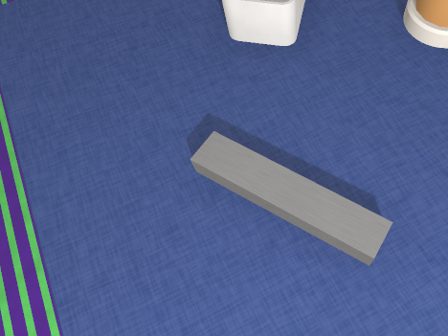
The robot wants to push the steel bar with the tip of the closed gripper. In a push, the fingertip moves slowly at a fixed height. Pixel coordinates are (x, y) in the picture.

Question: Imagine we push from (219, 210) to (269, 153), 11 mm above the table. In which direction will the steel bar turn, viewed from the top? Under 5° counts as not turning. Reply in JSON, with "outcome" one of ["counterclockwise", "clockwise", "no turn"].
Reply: {"outcome": "clockwise"}
